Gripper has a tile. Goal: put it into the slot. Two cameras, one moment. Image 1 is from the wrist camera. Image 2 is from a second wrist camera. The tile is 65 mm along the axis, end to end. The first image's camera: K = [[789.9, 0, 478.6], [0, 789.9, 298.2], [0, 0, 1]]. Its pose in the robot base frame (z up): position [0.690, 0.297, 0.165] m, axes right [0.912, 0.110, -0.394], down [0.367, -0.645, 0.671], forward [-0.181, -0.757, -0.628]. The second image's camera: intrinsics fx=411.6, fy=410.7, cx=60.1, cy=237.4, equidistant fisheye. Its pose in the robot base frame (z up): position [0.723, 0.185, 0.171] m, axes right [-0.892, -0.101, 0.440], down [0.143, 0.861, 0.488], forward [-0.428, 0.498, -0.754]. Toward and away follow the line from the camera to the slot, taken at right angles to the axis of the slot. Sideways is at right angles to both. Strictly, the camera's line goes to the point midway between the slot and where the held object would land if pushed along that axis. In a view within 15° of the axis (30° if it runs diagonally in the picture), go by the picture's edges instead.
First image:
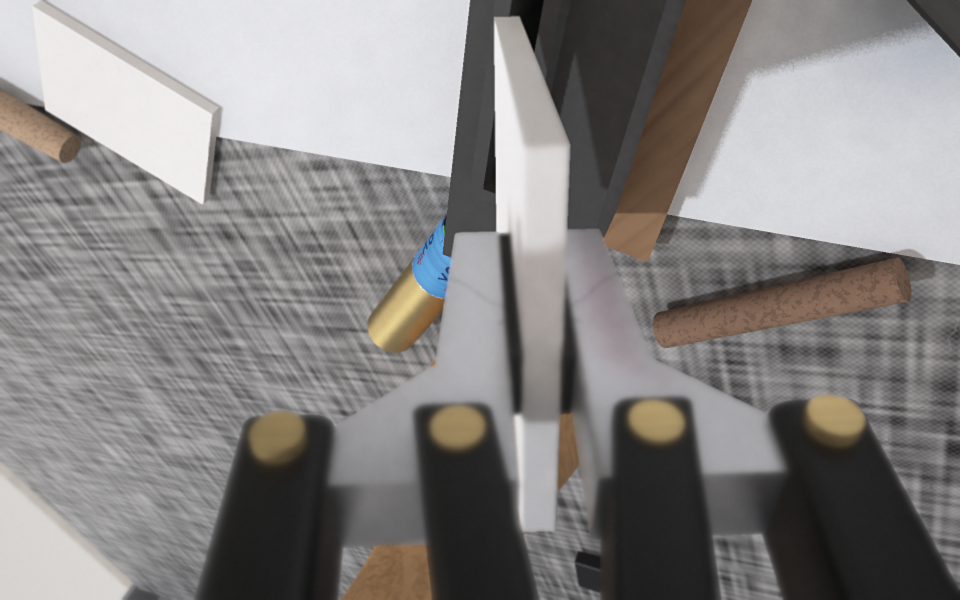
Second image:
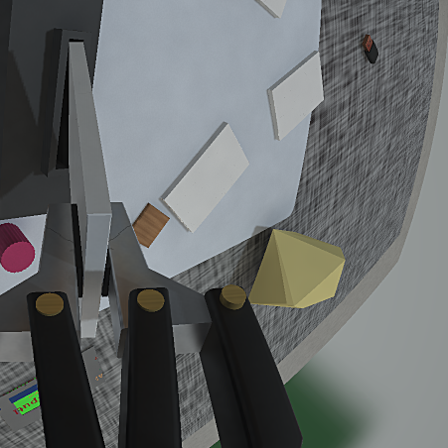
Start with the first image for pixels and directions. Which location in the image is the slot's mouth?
(511,97)
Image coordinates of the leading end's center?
(507,154)
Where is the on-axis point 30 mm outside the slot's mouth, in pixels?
(440,195)
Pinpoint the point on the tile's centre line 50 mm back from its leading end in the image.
(530,292)
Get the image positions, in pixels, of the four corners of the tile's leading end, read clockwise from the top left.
(494,16), (519,16), (518,271), (496,271)
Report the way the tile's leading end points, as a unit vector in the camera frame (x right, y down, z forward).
[-0.02, -0.48, 0.88]
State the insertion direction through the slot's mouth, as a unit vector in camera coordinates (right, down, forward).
[0.39, -0.67, 0.63]
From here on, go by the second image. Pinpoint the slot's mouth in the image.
(69,106)
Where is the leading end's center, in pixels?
(75,107)
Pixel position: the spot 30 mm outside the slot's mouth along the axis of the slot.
(117,130)
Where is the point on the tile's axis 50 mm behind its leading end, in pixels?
(87,231)
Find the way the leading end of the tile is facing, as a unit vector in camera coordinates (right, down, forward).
[-0.03, -0.78, 0.63]
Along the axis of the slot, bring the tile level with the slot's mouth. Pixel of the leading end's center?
(57,99)
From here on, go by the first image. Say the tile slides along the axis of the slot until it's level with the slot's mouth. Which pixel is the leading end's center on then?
(532,116)
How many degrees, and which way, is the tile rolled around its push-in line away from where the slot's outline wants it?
12° counterclockwise.
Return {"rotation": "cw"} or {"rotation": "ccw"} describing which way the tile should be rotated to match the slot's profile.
{"rotation": "cw"}
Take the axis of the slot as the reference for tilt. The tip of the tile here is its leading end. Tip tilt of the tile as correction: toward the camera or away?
As correction, the tip should be tilted 28° toward the camera.
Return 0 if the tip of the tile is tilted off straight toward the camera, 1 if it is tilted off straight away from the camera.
1
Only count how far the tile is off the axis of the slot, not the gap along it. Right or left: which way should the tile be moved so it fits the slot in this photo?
left
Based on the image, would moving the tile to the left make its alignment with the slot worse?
No
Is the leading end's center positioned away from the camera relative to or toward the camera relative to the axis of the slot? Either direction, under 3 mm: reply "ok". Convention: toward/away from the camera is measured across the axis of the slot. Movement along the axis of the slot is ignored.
ok
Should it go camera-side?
Yes.
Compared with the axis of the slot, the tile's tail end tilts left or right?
Right
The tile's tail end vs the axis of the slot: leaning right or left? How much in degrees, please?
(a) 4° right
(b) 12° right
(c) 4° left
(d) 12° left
b
